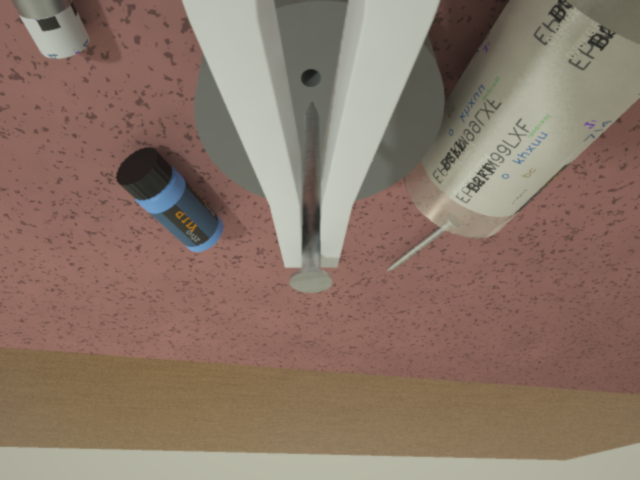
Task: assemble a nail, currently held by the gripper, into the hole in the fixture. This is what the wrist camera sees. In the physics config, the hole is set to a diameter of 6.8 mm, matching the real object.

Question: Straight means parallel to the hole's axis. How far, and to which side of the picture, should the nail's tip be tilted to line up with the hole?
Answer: 2.0° to the left

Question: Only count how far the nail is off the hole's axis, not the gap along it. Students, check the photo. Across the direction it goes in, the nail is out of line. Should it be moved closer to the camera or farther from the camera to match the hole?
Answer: Closer

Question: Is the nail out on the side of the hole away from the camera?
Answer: Yes

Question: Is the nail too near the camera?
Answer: No
